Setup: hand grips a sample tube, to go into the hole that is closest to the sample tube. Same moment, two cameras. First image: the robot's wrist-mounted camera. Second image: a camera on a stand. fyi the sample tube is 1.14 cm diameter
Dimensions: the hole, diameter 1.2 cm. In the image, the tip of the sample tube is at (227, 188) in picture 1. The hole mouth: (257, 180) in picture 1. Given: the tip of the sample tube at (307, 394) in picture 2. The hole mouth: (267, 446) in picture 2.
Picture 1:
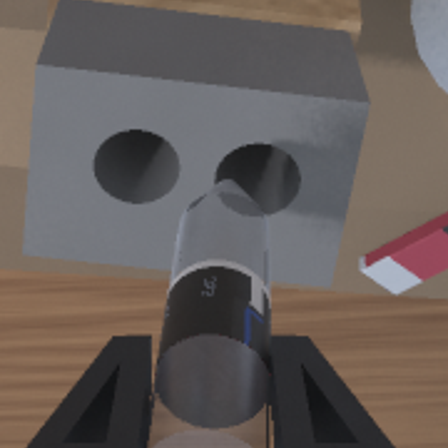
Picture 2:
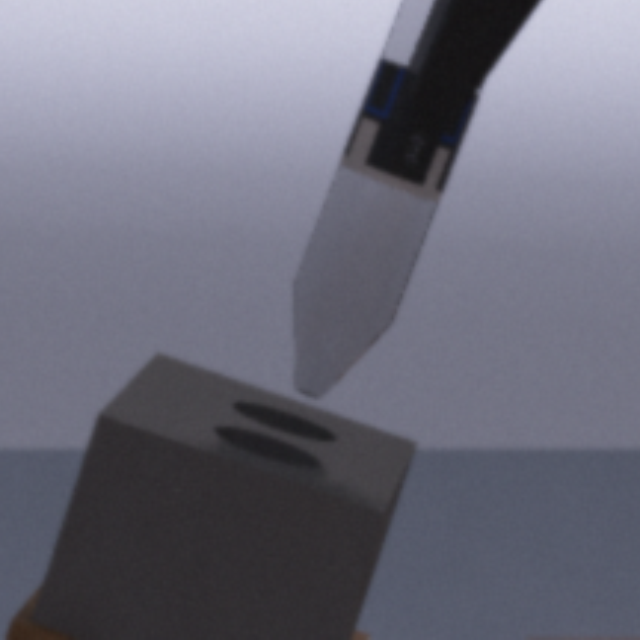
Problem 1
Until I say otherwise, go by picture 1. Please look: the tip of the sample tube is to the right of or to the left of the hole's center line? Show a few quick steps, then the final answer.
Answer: Tip at (227, 188), hole at (257, 180)
Gap along the axis ≈ 5.9 mm
Pushed straight in, it lands at (227, 164)
Its miss has a component of 29.7 px left
Scale that way ≈ 7.22 px/mm
Offset = 29.7 / 7.22 = 4.1 mm
So: left

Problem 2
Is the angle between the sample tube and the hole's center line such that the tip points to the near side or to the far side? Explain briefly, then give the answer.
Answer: If it were straight, the sample tube would be seen about 34° from end-on
It's seen about 31° from end-on
Its rear end leans 34 - 31 = 3° to the near side, so its tip points to the far side
So: far side

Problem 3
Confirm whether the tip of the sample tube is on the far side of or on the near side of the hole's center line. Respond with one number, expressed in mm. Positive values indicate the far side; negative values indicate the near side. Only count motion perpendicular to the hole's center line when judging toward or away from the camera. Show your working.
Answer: Picture 1: tip at (227, 188), hole at (257, 180)
Picture 2: tip at (307, 394), hole at (267, 446)
Let g be the gap along the axis, d the offset away from picture 1's camera, and s the offset to the right in picture 1
s ≈ -4.1 mm
In picture 1 it looks 0.8 mm out along the axis: 0.56 g + 0.83 d + 0.02 s = 0.8
In picture 2 it looks 6.6 mm out along the axis: 0.98 g - 0.02 d - 0.19 s = 6.6
Solving: g = 5.9 mm, d = -2.9 mm
So: -2.9
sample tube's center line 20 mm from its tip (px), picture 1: (220, 281)
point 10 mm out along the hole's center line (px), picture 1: (261, 224)
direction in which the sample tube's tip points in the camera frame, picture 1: [0.06, -0.33, 0.94]
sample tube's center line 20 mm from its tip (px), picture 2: (375, 218)
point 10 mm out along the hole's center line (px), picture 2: (296, 357)
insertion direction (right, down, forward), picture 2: [-0.31, 0.95, 0.08]
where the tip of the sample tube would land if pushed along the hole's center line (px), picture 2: (290, 446)
